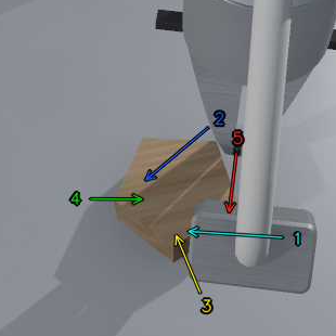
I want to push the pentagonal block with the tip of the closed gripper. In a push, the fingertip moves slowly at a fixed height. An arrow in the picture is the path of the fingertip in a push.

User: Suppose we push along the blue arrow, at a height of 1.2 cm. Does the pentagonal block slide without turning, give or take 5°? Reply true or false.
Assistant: false
